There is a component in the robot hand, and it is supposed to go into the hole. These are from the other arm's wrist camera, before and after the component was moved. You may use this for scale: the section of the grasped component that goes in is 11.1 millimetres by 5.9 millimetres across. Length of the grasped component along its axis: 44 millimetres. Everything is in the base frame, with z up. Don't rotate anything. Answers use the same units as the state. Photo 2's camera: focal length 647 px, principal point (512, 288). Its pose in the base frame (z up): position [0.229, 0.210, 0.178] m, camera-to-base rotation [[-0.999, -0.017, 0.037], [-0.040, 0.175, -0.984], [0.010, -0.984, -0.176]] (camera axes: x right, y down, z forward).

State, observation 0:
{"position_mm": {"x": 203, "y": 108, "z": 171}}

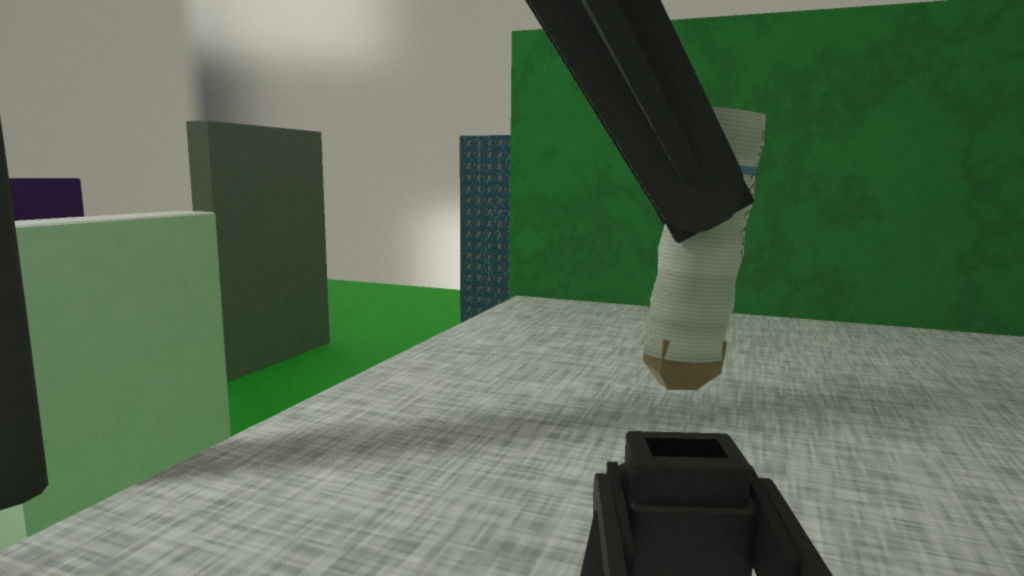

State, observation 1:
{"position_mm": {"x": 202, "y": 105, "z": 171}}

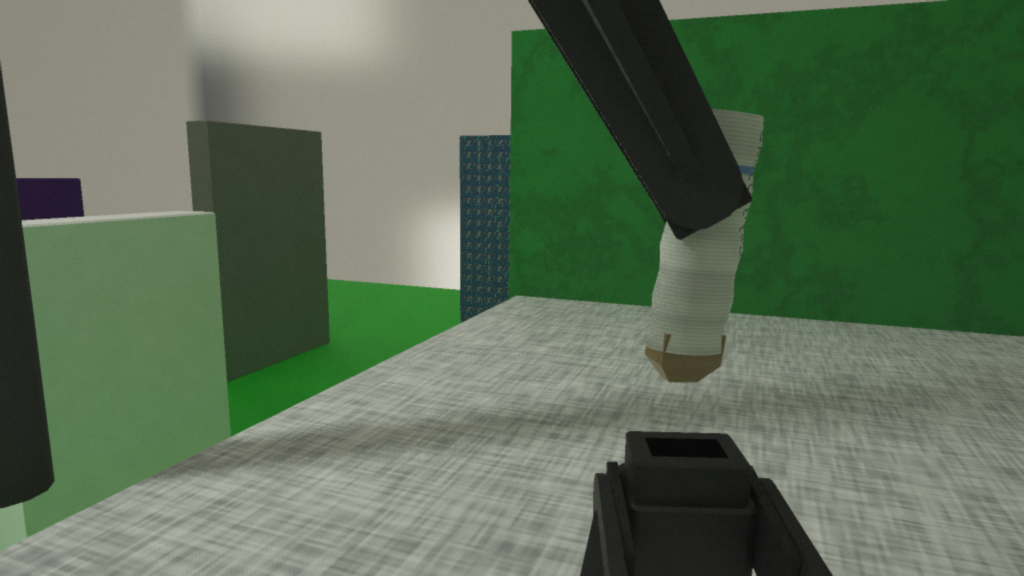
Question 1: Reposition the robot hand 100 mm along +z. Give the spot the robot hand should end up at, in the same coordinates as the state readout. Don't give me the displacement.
{"x": 202, "y": 105, "z": 271}

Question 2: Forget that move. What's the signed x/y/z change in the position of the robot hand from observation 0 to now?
{"x": -1, "y": -3, "z": 0}

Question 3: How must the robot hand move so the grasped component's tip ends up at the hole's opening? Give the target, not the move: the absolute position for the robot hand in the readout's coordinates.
{"x": 200, "y": 106, "z": 159}
